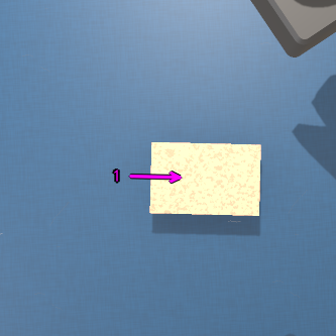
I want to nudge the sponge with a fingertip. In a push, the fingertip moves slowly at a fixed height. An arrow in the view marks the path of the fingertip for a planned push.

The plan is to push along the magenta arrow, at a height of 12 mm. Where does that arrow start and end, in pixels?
From (131, 176) to (179, 177)

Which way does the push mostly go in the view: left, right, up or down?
right

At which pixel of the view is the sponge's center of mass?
(205, 178)

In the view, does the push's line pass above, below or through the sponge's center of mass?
Through it

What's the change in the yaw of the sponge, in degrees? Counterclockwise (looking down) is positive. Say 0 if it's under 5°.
0
